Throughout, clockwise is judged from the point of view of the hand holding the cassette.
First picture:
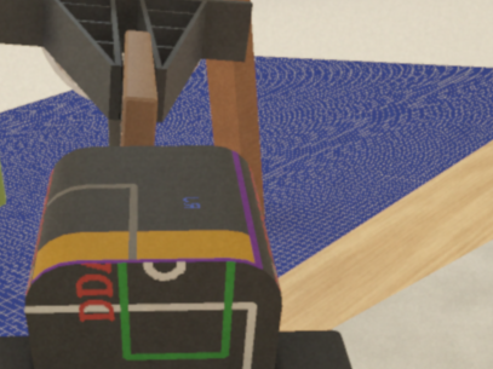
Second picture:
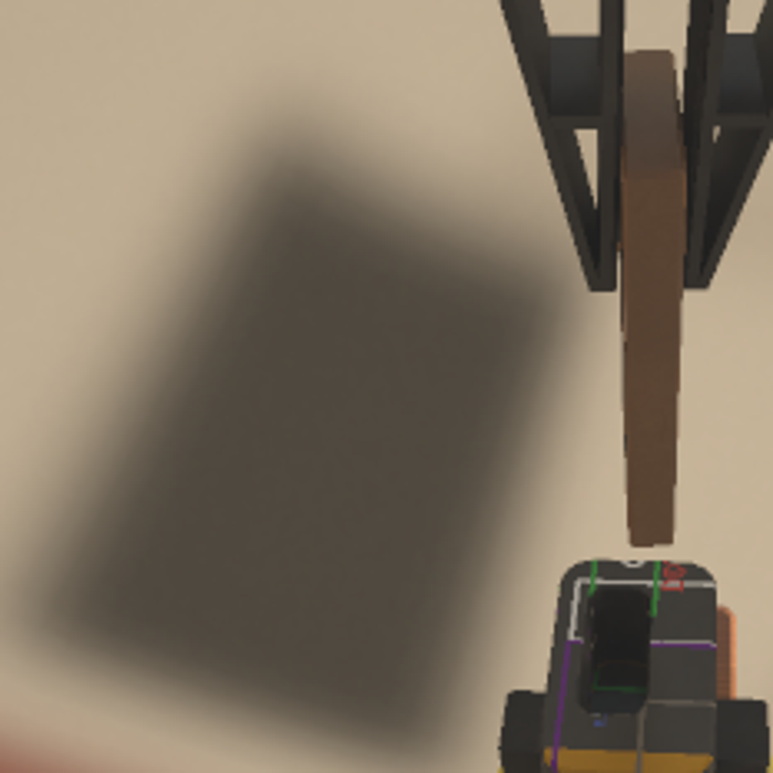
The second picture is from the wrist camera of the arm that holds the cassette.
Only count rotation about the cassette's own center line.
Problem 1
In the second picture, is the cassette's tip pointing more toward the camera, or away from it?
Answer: away
